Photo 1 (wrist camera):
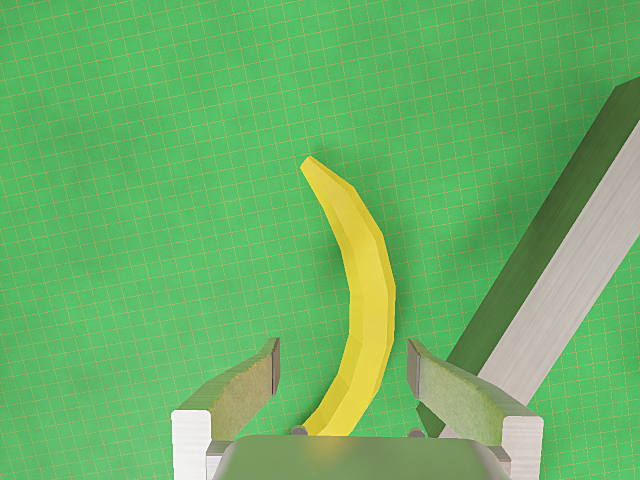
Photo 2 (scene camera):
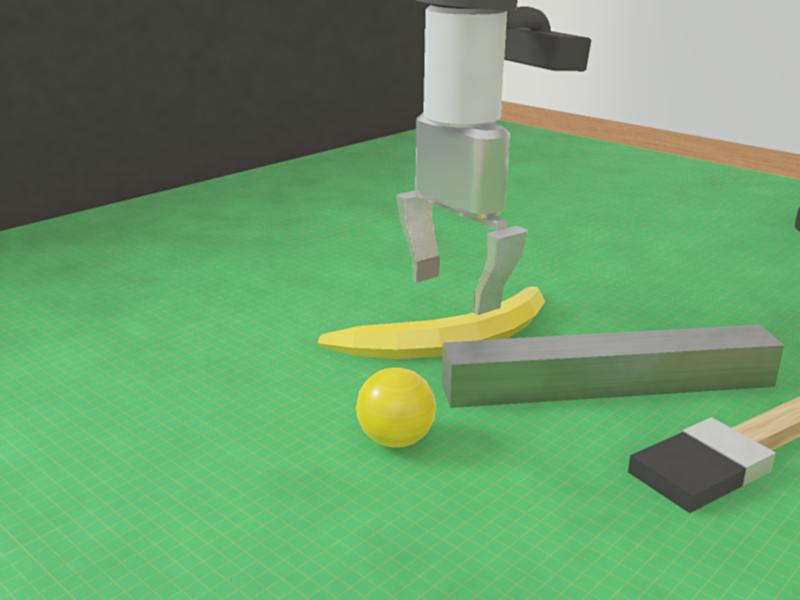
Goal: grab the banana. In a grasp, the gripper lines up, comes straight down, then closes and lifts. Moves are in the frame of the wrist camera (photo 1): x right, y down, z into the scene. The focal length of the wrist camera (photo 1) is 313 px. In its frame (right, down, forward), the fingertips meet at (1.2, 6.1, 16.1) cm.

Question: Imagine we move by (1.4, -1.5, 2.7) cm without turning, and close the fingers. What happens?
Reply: It's held firmly, and lifts cleanly.
